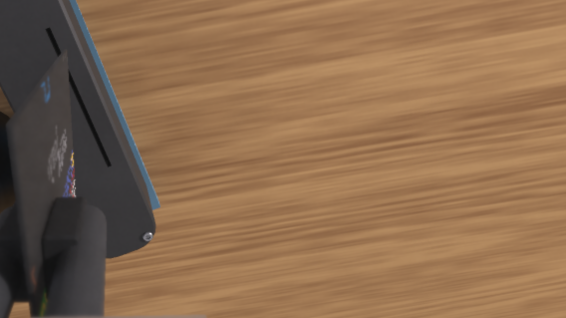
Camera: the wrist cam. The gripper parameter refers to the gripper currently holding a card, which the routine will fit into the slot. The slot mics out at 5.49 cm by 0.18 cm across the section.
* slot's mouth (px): (80, 102)
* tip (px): (71, 136)
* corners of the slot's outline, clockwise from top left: (45, 30), (50, 28), (111, 164), (107, 166)
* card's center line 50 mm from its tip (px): (56, 201)
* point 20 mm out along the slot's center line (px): (78, 115)
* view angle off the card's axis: 17 deg
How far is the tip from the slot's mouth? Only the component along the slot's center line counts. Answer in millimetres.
Can't tell exactly when looking along the axis: about 19 to 36 mm. A side view would help.
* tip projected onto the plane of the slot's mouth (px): (74, 119)
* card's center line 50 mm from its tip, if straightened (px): (56, 201)
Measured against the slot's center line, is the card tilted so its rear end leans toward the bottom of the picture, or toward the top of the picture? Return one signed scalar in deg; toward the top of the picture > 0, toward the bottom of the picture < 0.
0
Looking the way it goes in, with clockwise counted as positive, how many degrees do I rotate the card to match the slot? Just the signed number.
-22
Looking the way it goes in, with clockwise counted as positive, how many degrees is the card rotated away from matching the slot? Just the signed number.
+22
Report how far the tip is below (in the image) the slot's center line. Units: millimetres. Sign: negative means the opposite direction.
+6
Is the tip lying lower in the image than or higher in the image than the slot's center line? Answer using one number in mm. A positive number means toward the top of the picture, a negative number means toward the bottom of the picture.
-6
